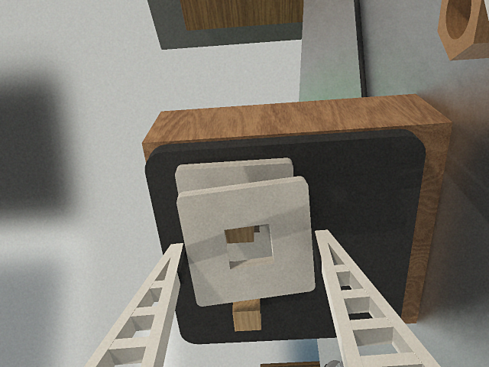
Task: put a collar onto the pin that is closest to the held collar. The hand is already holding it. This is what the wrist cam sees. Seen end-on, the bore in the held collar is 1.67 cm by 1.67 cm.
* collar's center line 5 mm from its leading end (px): [249, 246]
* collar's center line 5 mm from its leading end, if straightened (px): [248, 248]
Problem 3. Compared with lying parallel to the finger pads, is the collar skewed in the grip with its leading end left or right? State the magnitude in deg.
left, 5°
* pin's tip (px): [237, 230]
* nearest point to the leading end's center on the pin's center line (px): [237, 239]
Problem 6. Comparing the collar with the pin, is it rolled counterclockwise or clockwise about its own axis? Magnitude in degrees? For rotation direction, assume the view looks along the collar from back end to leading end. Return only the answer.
counterclockwise, 2°
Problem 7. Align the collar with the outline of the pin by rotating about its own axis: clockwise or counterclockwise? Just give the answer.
clockwise
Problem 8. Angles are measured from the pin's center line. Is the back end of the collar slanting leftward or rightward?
It slants rightward.
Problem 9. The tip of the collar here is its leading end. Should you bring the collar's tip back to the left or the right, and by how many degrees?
The right, 4°
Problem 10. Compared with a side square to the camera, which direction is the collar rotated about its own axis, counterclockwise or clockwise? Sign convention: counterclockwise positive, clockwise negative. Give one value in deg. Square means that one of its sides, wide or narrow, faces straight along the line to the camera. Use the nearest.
0
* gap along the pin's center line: 6 mm
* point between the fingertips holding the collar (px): [249, 243]
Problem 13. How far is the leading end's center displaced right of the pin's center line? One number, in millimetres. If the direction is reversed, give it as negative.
4
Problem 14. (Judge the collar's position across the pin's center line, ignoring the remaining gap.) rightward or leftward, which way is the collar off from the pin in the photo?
rightward
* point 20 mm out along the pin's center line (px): [236, 263]
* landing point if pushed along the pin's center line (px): [248, 230]
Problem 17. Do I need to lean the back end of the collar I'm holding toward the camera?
No.
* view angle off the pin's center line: 35°
